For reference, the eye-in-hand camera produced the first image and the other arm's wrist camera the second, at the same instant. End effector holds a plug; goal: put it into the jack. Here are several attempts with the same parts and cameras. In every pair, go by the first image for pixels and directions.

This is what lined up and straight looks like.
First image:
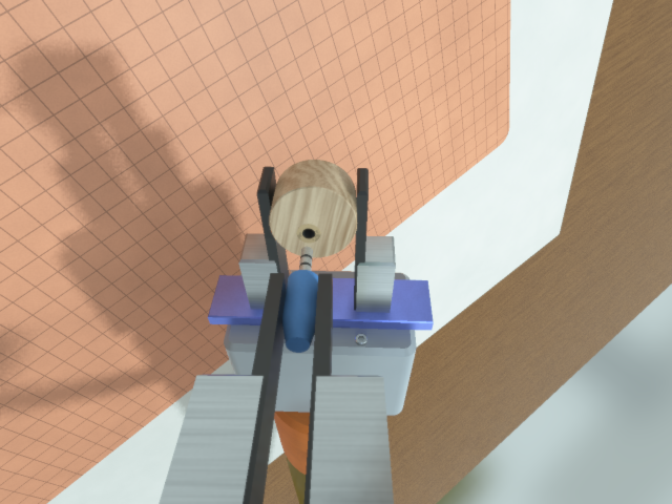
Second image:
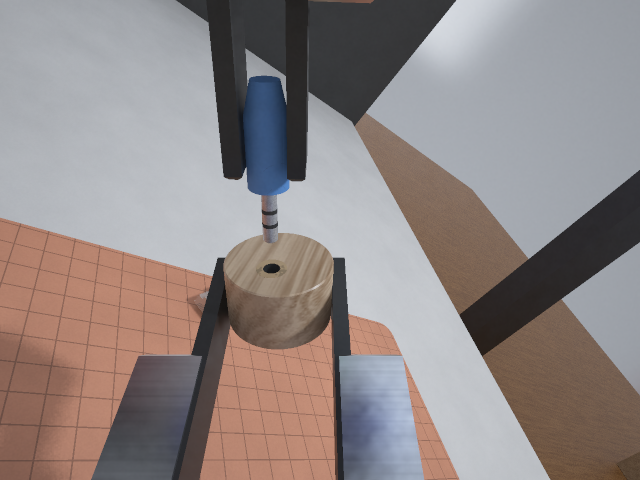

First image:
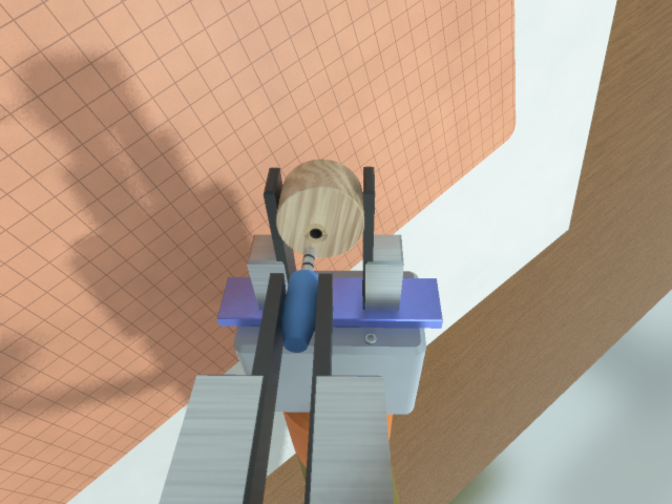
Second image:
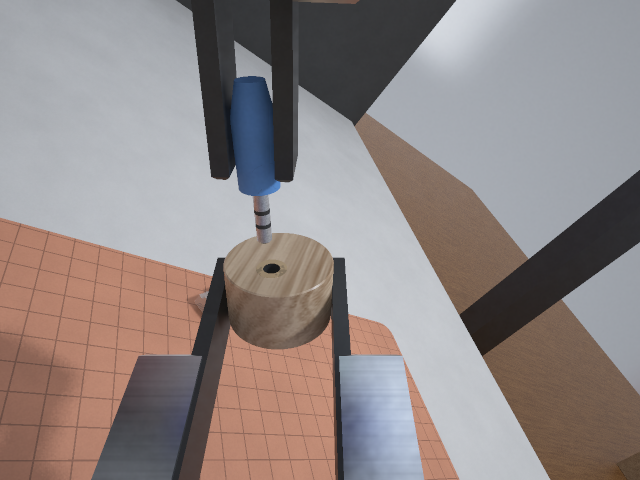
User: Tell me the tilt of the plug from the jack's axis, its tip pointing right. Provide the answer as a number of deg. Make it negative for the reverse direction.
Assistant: 2

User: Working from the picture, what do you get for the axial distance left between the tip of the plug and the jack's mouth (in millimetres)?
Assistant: 8 mm

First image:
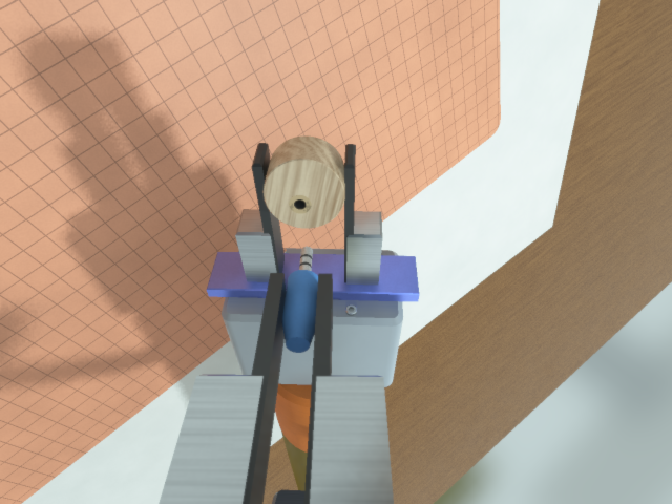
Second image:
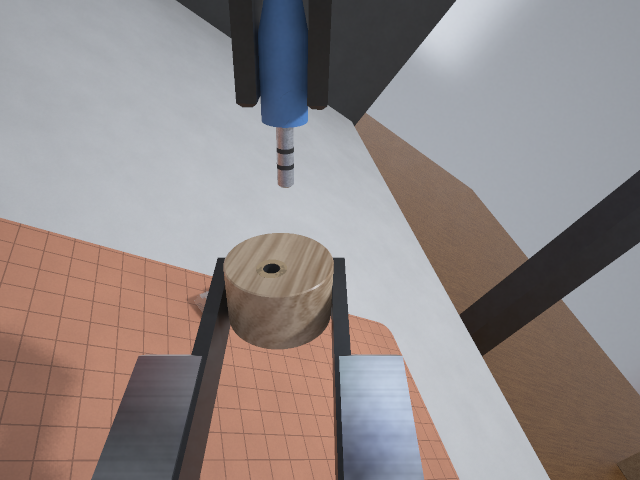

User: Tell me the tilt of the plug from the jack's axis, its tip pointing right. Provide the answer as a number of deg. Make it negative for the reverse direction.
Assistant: 0

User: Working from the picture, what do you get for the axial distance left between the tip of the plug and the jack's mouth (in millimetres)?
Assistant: 23 mm
